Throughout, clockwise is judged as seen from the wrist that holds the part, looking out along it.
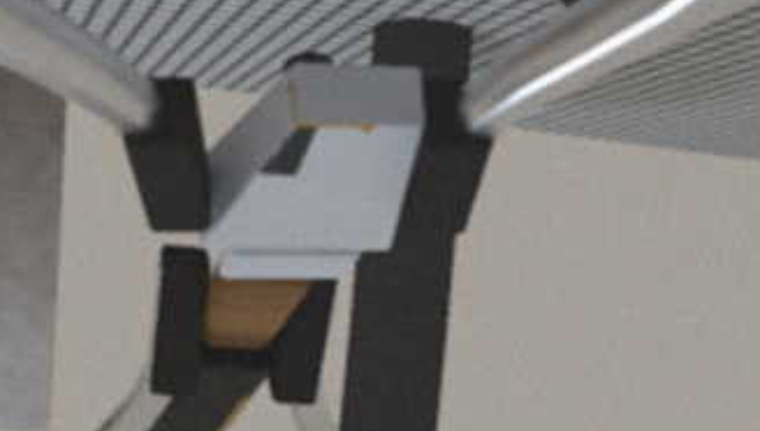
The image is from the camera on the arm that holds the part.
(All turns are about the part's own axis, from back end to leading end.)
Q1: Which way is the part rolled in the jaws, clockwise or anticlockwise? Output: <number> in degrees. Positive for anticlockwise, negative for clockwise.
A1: 4
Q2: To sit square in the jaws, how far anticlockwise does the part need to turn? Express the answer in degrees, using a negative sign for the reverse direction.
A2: -4
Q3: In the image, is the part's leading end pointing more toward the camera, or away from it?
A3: Away
